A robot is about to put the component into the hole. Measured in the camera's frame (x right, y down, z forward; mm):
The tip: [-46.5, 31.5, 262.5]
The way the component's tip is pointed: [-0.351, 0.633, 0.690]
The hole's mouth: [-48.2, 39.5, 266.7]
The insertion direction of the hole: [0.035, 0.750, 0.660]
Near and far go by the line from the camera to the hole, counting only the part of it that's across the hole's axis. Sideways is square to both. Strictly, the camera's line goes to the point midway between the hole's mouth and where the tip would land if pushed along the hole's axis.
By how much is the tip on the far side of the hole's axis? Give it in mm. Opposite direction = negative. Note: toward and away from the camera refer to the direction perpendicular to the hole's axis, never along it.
1.5
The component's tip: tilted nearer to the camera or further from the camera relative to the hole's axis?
Further
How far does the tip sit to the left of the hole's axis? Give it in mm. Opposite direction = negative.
-2.5
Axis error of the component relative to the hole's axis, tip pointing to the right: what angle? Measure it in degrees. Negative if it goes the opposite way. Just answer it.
-19.6
